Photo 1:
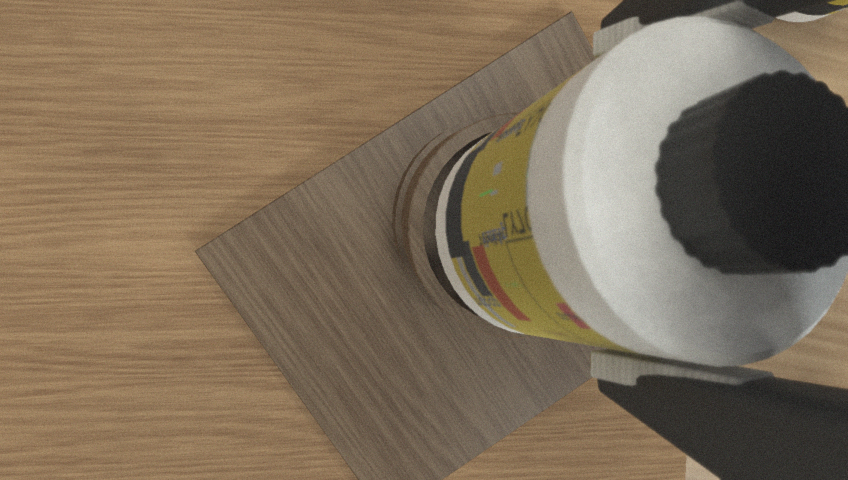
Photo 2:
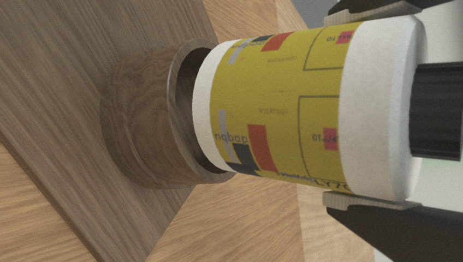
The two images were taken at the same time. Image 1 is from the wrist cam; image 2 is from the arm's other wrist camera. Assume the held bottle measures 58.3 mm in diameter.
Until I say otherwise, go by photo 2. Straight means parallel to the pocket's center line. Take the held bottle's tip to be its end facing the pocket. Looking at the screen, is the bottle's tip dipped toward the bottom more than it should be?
No
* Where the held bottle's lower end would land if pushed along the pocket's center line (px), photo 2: x=216, y=110
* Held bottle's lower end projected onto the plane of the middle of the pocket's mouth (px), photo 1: x=521, y=227
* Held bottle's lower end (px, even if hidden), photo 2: x=234, y=106
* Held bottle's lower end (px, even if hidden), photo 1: x=532, y=230
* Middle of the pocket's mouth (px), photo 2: x=216, y=110
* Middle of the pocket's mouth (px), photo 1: x=521, y=227
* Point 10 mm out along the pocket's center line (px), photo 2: x=235, y=107

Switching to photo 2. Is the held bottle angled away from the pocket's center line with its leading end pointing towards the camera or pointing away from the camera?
Away

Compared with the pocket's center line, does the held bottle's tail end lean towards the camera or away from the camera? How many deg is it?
Towards, 10°
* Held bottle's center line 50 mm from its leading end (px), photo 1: x=644, y=205

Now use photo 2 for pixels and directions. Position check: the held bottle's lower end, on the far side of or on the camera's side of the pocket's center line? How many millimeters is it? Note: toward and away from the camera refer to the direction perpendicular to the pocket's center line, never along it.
Camera's side, 0.1 mm
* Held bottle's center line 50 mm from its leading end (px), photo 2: x=345, y=109

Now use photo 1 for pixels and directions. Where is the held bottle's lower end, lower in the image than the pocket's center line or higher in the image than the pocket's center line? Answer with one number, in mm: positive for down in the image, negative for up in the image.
0.1
